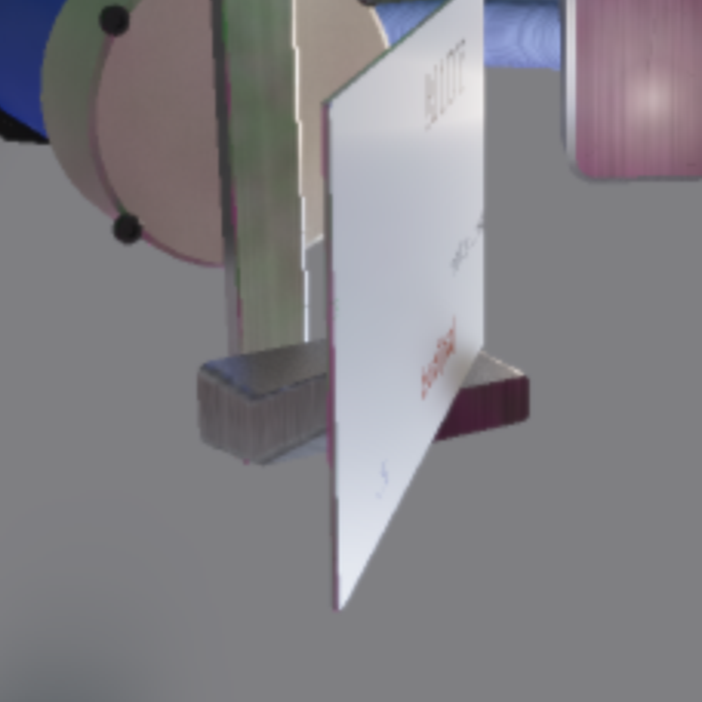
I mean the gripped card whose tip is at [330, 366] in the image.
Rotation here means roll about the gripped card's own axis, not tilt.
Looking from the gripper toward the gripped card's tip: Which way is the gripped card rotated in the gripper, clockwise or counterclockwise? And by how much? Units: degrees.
counterclockwise, 1°
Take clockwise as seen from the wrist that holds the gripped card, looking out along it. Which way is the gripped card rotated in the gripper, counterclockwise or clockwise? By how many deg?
counterclockwise, 1°
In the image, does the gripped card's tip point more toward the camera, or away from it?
toward
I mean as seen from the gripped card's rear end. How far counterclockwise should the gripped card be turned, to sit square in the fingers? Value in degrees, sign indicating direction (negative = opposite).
-1
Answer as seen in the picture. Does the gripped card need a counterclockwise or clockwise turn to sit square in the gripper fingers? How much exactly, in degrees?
counterclockwise, 1°
